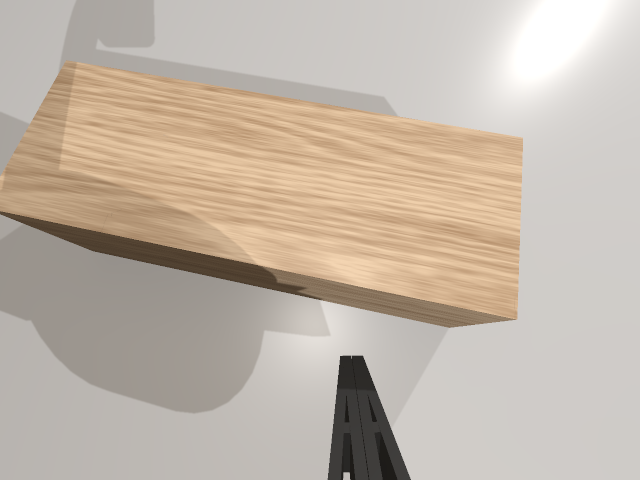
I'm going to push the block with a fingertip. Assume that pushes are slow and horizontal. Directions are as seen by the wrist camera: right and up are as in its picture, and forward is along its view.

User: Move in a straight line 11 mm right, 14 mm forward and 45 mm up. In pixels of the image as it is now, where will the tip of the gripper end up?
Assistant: (375, 250)

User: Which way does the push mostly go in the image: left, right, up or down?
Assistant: up

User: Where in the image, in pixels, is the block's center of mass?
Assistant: (272, 204)

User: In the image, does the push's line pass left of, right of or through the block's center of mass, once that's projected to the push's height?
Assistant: Right of it

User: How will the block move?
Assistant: It slides, and turns counterclockwise by about 15° (seen from above).

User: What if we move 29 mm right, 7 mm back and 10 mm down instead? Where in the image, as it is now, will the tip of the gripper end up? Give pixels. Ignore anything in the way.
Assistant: (434, 406)
